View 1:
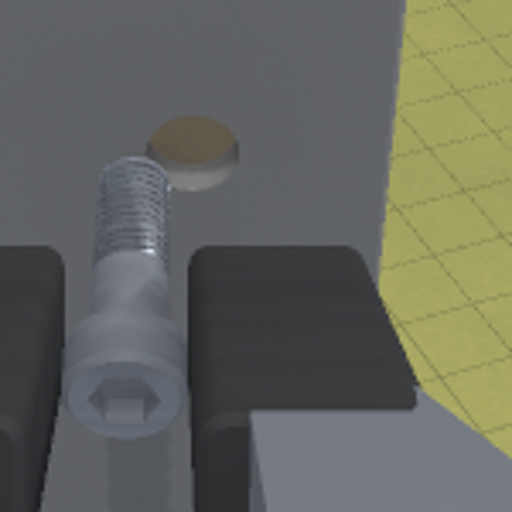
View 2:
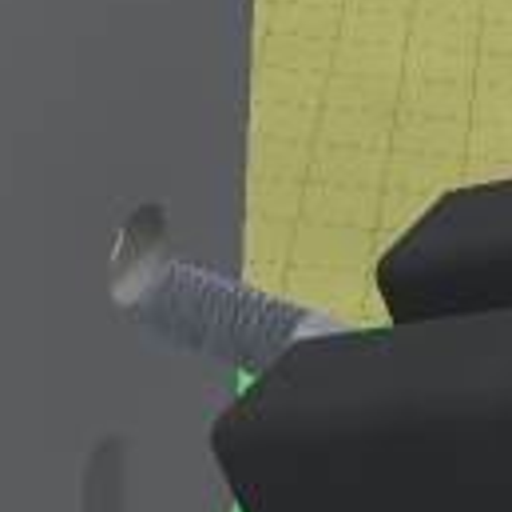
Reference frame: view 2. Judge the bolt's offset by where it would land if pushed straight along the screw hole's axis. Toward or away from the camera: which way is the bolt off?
Toward the camera

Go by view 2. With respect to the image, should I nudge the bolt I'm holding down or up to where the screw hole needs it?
up
